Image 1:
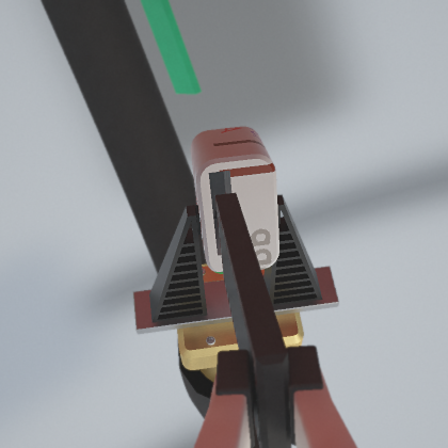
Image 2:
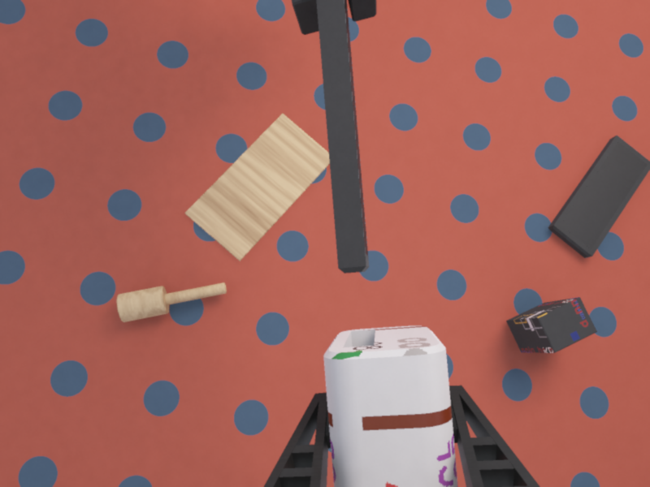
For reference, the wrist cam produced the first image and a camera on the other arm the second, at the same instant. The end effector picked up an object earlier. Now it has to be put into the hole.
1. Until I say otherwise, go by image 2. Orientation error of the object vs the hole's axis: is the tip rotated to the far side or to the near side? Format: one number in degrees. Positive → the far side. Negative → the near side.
0.0

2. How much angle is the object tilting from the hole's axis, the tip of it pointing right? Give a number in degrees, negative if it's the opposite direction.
0.0
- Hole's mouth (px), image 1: (223, 214)
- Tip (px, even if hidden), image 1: (229, 236)
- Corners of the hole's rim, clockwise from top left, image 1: (208, 172), (229, 170), (237, 253), (217, 255)
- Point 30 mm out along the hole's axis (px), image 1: (232, 250)
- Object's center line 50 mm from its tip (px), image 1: (248, 312)
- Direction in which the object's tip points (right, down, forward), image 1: [-0.14, -0.52, 0.84]
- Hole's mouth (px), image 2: (361, 337)
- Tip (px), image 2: (355, 272)
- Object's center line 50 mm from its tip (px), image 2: (342, 108)
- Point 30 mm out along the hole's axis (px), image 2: (352, 237)
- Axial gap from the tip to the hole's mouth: 19.4 mm
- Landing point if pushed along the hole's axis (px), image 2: (361, 337)
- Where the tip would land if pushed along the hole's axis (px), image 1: (223, 214)
